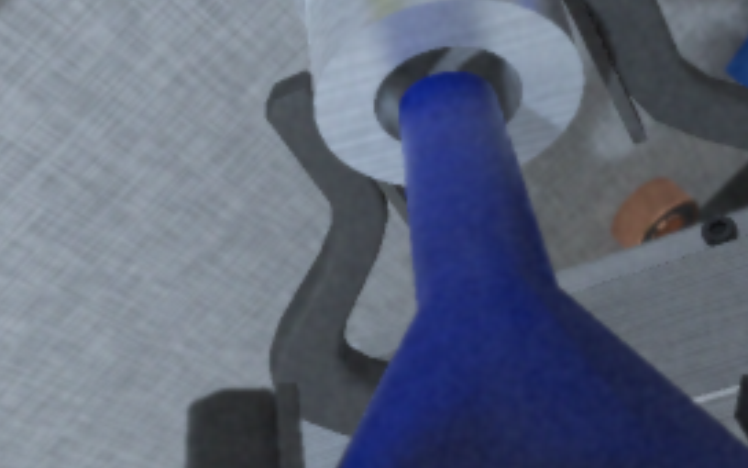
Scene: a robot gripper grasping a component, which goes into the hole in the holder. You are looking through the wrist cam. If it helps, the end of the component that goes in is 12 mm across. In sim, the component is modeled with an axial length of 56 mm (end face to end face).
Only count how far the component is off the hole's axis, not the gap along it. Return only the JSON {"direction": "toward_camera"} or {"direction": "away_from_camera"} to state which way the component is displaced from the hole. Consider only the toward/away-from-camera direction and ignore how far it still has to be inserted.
{"direction": "away_from_camera"}

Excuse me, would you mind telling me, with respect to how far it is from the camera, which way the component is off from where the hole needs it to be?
Too far from the camera

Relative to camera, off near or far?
Far
